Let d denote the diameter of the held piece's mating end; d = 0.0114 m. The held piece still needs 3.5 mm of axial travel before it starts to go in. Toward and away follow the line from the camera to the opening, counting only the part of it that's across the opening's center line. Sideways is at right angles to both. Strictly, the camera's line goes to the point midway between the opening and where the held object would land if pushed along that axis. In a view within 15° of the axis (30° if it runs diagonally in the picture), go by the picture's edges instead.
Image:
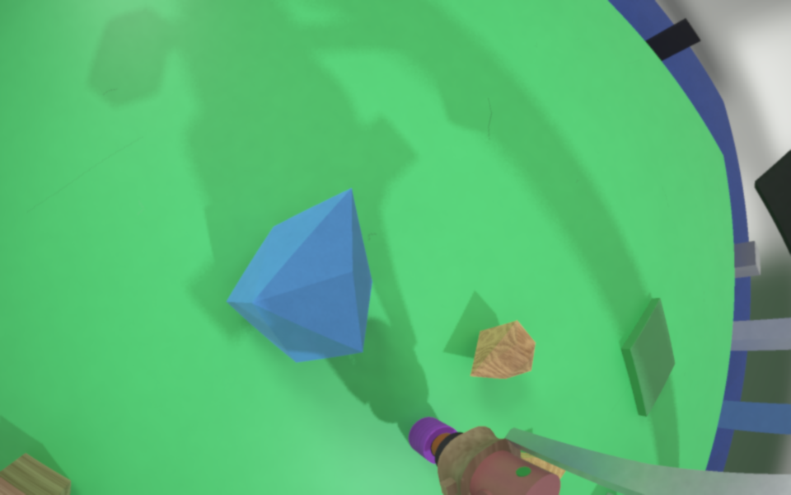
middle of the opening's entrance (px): [442, 445]
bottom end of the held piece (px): [442, 444]
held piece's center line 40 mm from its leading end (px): [511, 487]
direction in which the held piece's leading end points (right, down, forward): [-0.45, 0.06, 0.89]
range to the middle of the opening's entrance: 15.5 cm
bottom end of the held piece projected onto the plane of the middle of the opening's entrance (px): [438, 442]
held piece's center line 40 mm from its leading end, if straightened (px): [505, 483]
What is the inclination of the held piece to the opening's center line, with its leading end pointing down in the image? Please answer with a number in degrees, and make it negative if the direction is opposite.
0
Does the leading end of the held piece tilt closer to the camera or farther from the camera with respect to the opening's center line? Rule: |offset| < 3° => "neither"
closer
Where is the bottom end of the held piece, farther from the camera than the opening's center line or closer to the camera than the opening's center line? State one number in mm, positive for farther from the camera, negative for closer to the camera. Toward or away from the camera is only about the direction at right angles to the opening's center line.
-3.1
